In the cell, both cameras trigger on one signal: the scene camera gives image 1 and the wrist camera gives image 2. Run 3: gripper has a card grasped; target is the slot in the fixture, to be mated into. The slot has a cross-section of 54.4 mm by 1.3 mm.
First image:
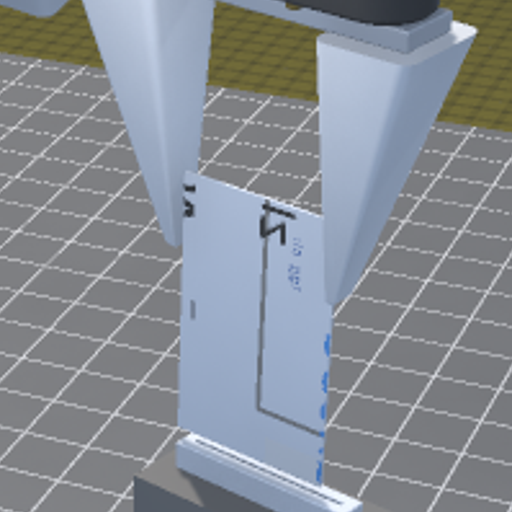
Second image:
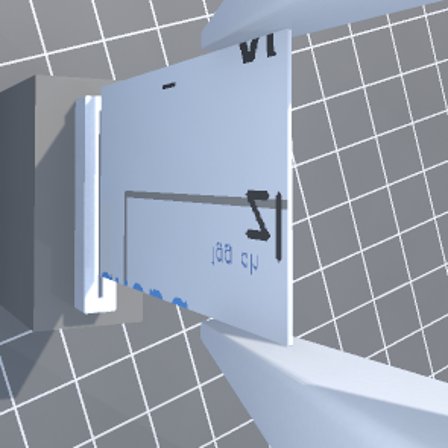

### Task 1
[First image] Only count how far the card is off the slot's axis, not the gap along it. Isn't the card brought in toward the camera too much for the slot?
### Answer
No

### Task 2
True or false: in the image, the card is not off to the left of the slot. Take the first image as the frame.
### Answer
False

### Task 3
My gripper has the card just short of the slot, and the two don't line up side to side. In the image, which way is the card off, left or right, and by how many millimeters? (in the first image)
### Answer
Left, 6 mm
